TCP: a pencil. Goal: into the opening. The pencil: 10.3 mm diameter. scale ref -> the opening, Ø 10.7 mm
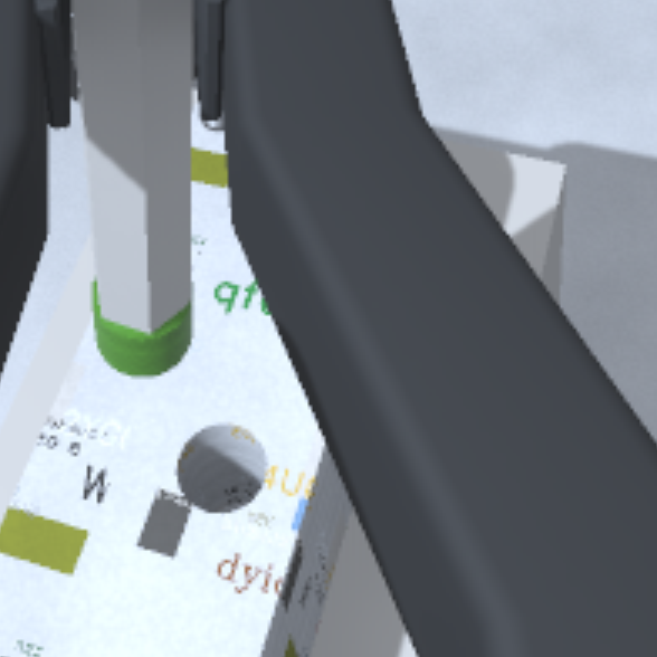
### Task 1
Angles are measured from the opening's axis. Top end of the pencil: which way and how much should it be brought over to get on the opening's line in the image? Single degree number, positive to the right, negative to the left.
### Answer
-7°

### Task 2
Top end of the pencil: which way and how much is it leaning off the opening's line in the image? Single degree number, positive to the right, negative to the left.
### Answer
7°

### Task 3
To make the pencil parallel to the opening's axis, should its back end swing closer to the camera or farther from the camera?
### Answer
farther

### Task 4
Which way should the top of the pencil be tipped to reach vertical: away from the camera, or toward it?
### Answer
away

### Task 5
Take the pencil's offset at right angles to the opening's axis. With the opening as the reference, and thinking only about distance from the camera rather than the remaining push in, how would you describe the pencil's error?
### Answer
Further from the camera than the target

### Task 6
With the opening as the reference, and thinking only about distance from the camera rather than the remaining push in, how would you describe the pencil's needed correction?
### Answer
Closer to the camera
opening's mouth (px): (221, 467)
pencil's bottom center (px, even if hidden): (144, 334)
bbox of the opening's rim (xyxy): [176, 424, 267, 513]
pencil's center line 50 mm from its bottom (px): (132, 64)
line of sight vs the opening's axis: 26°
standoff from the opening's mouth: 27.5 mm
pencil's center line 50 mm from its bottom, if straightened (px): (45, 30)
